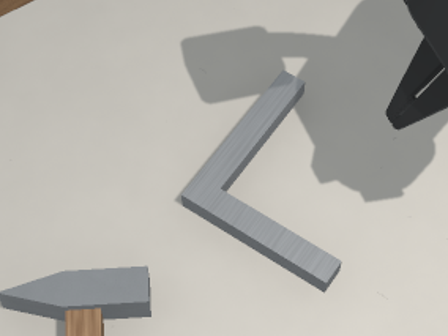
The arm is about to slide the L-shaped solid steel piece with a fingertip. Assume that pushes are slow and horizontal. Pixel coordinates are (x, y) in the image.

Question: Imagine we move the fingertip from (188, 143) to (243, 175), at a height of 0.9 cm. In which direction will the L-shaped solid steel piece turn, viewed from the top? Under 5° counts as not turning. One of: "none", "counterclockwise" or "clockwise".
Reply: none

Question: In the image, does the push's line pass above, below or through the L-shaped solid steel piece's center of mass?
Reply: Through it

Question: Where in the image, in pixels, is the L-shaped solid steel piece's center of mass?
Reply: (256, 183)
